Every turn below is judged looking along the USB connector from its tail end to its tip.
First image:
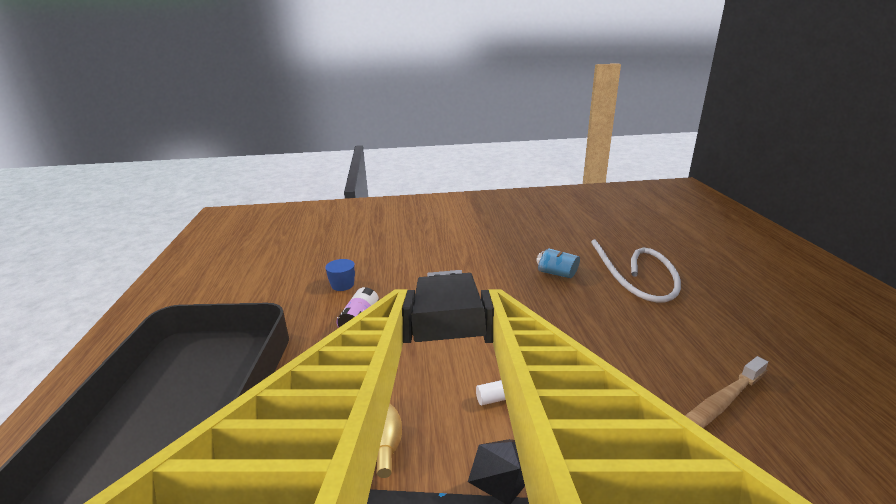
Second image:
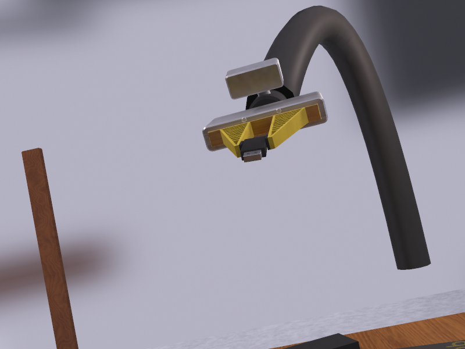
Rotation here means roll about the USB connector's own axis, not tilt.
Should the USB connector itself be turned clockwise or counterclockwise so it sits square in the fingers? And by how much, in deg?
clockwise, 5 deg
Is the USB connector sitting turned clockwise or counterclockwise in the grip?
counterclockwise
